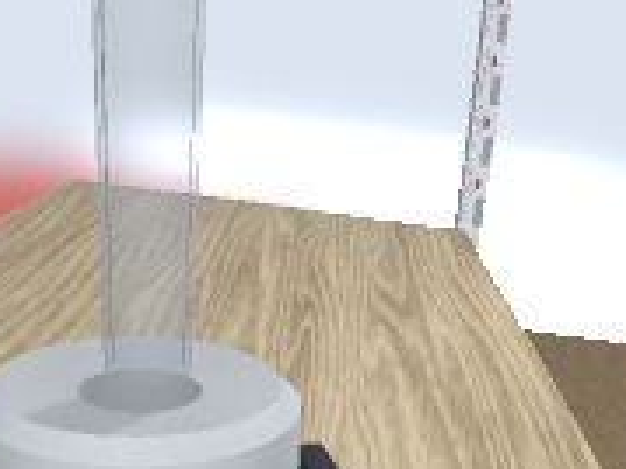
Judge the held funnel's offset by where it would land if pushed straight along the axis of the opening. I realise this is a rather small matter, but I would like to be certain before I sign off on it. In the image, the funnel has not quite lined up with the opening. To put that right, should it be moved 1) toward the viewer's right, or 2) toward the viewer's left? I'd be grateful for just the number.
2
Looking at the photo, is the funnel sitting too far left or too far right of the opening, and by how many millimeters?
Too far right, 1 mm
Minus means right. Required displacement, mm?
1 mm
